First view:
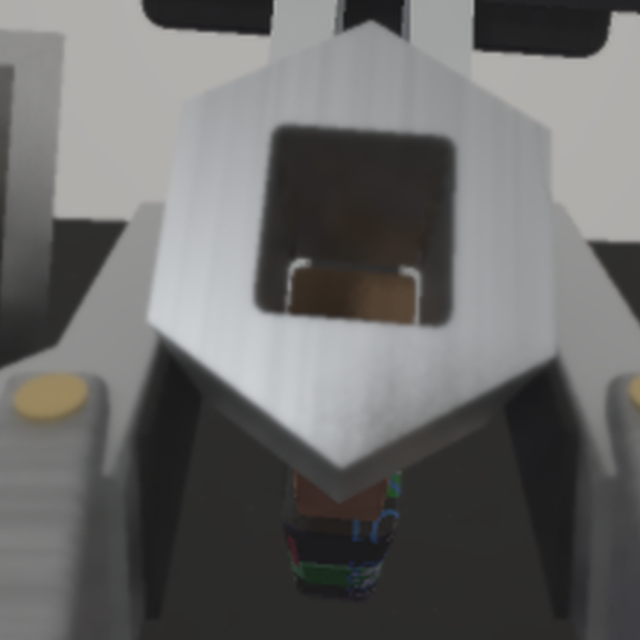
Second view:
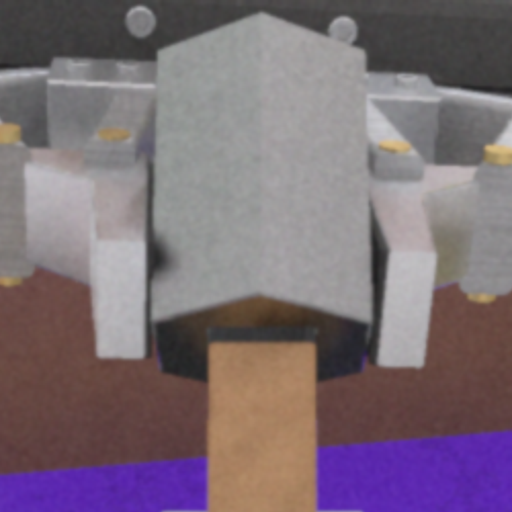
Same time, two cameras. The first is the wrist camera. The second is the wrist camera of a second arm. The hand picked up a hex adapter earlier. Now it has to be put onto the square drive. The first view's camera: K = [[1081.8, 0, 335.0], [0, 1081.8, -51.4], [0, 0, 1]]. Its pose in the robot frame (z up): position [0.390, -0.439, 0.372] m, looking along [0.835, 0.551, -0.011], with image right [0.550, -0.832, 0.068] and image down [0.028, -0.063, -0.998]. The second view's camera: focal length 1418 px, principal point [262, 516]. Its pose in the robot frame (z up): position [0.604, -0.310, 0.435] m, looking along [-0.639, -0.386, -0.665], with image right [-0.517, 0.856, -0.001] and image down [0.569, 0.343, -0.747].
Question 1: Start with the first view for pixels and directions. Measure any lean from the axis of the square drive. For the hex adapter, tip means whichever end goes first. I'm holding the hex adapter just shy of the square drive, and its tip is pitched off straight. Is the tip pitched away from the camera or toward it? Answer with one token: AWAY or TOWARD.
AWAY
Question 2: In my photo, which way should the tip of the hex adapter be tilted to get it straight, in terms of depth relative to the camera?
Toward the camera
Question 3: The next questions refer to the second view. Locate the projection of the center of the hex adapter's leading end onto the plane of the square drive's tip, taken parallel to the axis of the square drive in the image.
[261, 360]
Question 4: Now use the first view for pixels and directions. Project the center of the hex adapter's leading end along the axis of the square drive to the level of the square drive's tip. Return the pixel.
[350, 334]
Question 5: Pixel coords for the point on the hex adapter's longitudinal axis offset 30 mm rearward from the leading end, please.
[356, 250]
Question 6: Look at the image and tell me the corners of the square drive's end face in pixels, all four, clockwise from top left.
[292, 265], [416, 275], [412, 407], [279, 396]
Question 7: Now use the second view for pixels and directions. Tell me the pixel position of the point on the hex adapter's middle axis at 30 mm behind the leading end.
[261, 137]
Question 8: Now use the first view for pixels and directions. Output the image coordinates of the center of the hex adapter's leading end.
[351, 330]
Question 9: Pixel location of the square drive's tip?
[350, 334]
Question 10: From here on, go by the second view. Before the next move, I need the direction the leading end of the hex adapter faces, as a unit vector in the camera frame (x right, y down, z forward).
[0.00, 0.95, -0.30]
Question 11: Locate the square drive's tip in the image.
[262, 360]
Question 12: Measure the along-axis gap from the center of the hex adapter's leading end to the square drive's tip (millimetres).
1.5 mm
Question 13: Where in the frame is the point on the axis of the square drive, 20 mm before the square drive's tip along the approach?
[262, 209]
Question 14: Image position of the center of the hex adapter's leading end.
[261, 349]
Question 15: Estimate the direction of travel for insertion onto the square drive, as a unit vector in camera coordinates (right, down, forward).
[0.00, 0.98, -0.22]
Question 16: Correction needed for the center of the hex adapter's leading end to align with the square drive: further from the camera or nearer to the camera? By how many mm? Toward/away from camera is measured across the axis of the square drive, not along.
nearer, 0.1 mm
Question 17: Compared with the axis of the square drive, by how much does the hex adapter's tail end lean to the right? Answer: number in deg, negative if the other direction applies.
0
